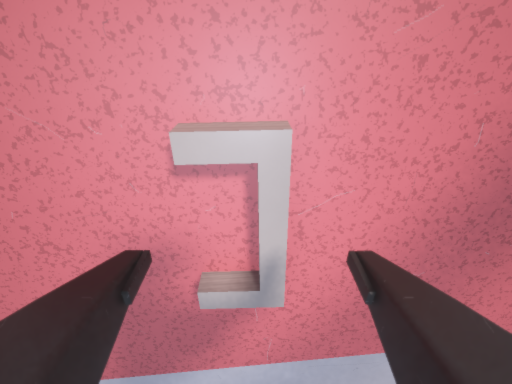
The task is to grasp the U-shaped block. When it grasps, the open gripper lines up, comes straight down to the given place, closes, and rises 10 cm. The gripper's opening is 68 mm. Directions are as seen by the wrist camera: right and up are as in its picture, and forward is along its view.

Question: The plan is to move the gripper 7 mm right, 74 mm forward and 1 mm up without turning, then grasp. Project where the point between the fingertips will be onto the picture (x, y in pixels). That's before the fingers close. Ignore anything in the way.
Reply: (264, 225)

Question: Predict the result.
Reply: It's held firmly, and lifts cleanly.

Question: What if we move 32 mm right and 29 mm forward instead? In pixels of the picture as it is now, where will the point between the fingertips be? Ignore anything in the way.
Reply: (322, 240)

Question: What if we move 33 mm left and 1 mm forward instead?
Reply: (157, 254)

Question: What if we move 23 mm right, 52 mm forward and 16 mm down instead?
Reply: (293, 260)

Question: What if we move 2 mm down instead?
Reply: (250, 260)

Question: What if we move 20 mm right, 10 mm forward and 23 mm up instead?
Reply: (303, 189)

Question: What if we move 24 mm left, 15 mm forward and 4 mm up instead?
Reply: (192, 236)

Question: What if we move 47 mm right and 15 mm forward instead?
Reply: (366, 246)

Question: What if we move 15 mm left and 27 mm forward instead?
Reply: (217, 240)
